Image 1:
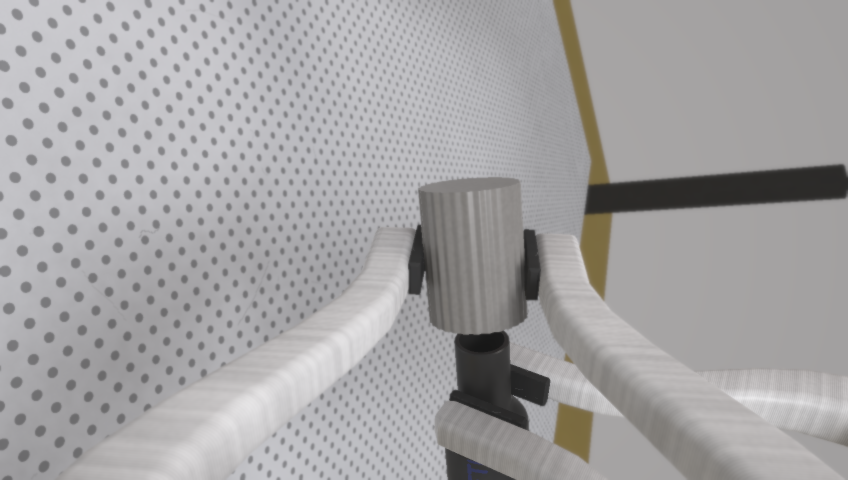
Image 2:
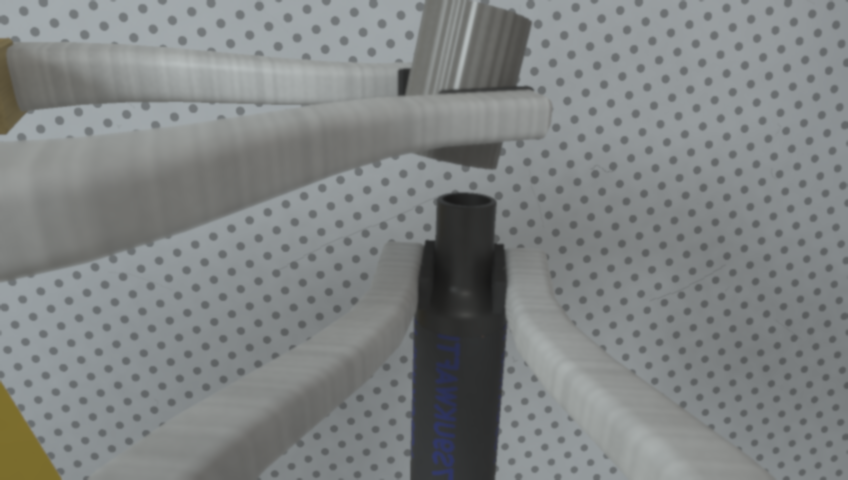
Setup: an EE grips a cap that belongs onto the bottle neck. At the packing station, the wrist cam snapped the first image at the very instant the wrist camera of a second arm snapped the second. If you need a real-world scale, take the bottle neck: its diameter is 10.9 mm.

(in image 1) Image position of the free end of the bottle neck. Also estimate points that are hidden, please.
[481, 339]
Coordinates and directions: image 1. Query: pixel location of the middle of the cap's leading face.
[478, 316]
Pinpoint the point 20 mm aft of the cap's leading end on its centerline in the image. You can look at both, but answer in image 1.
[470, 210]
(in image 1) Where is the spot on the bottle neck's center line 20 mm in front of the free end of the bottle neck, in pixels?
[477, 247]
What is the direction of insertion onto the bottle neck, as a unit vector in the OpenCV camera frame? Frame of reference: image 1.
[0.08, 0.91, 0.41]
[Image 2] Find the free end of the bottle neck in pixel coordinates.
[466, 199]
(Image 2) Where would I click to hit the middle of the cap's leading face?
[445, 157]
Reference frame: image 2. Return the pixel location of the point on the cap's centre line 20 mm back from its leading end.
[472, 39]
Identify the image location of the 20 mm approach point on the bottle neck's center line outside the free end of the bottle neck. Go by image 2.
[472, 85]
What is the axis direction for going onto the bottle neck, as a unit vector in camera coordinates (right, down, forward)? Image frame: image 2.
[-0.03, 0.95, 0.32]
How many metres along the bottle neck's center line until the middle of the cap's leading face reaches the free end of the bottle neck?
0.0079 m
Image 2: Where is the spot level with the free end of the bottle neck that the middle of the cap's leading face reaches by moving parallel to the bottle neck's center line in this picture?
[444, 200]
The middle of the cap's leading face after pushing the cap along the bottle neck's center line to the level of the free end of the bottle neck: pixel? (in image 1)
[480, 351]
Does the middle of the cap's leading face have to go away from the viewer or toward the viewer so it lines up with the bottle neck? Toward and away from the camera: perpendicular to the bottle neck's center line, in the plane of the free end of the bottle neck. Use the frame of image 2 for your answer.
Away
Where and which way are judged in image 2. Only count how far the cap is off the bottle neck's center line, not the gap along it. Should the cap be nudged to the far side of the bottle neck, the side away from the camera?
Yes
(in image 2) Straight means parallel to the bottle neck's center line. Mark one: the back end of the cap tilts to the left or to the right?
right
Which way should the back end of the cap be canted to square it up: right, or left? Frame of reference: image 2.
It should be canted left.
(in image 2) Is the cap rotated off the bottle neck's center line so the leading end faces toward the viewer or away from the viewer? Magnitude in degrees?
Toward, 6.4 degrees
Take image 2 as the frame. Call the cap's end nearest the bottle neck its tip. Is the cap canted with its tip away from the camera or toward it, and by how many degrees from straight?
Tip toward the camera, 6.4°
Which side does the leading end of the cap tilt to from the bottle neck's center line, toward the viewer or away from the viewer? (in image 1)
Toward
